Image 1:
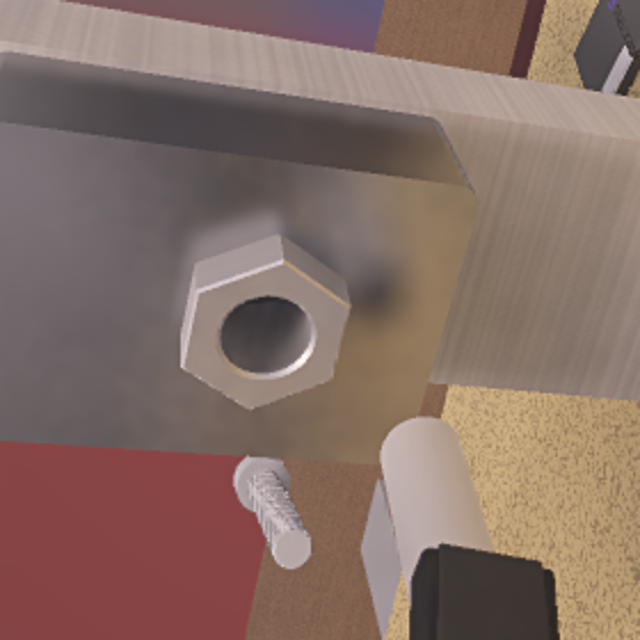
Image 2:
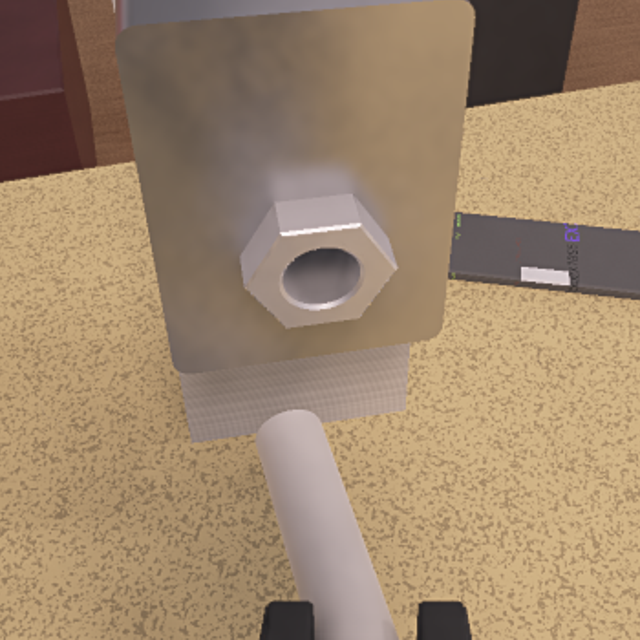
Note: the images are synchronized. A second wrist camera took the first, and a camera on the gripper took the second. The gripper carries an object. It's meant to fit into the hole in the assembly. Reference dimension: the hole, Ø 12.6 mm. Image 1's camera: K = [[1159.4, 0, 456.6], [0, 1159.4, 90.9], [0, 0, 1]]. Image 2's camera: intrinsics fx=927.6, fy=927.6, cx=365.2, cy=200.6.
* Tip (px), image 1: (420, 453)
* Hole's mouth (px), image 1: (266, 338)
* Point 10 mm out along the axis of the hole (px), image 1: (271, 381)
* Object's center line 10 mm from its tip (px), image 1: (432, 496)
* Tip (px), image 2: (288, 433)
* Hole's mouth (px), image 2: (322, 279)
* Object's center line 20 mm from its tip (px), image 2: (321, 537)
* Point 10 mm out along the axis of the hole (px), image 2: (333, 326)
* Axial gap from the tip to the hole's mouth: 12 mm
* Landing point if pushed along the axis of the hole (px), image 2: (279, 374)
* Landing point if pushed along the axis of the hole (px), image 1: (405, 397)
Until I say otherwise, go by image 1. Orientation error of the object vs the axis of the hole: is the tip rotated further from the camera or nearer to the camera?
Further
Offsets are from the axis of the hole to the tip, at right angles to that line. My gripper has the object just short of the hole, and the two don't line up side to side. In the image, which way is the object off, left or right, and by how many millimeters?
Right, 17 mm
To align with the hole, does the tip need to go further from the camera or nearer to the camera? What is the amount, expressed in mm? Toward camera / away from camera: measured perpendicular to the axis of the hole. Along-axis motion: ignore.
Nearer, 15 mm
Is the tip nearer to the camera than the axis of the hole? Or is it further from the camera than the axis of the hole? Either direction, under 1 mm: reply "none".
Further
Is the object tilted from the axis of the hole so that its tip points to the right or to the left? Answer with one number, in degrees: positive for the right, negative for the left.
1.2
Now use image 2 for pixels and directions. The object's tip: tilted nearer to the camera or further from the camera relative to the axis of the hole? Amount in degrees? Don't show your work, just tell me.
Further, 3.3°
